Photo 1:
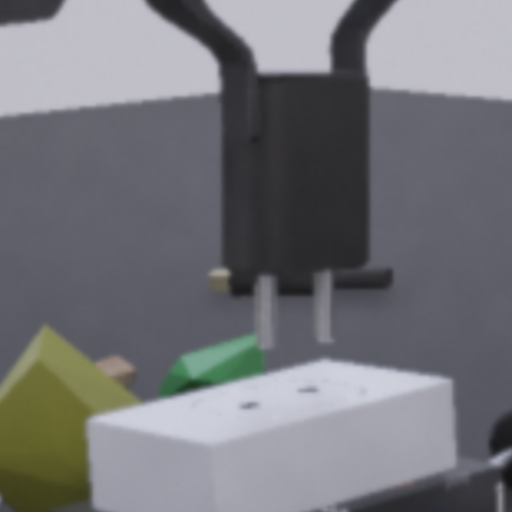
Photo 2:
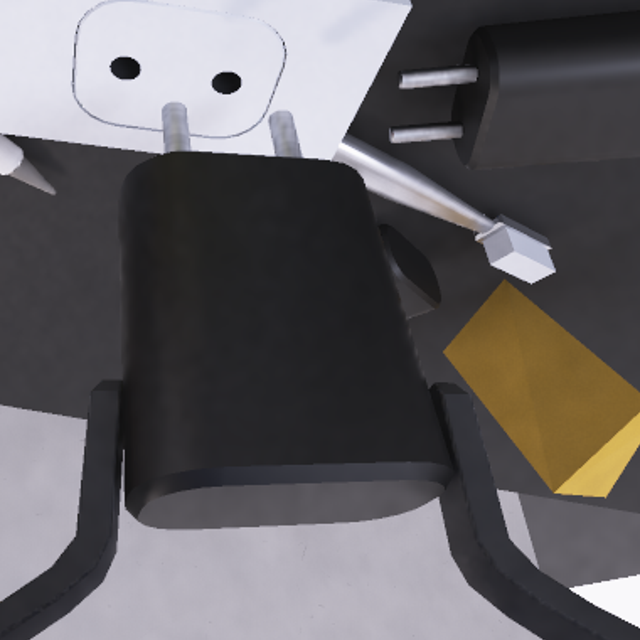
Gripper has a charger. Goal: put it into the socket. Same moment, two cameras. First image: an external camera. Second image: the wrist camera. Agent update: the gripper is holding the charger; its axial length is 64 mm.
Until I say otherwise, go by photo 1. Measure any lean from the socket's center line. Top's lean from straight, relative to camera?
3° away from the camera.
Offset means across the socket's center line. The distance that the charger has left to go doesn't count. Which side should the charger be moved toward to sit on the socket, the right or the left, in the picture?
left
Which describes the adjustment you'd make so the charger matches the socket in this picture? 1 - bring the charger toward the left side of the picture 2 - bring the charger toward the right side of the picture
1
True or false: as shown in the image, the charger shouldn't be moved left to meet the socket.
False
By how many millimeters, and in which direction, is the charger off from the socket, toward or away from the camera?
7.9 mm away from the camera
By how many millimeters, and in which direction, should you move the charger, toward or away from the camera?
7.9 mm toward the camera
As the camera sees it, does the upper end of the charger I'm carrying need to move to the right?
No
